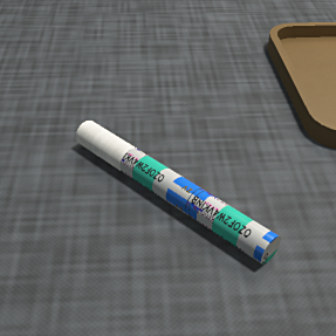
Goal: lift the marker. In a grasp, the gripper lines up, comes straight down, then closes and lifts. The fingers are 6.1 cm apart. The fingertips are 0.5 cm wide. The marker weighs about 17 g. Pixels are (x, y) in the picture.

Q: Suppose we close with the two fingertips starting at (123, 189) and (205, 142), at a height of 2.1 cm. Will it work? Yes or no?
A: No
